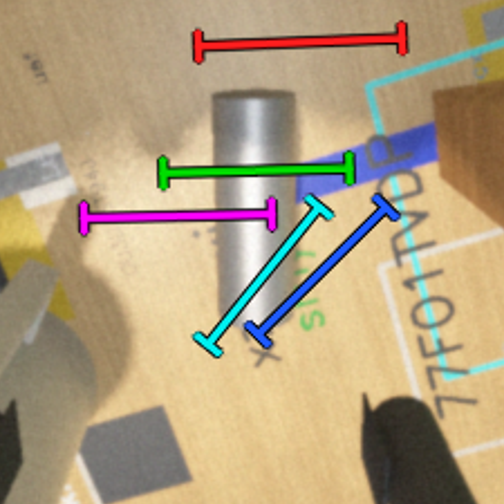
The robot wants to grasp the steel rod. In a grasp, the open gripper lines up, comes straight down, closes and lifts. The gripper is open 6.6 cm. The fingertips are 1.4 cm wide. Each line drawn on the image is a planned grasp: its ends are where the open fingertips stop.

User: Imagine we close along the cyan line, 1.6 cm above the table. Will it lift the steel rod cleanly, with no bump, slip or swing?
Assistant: No.
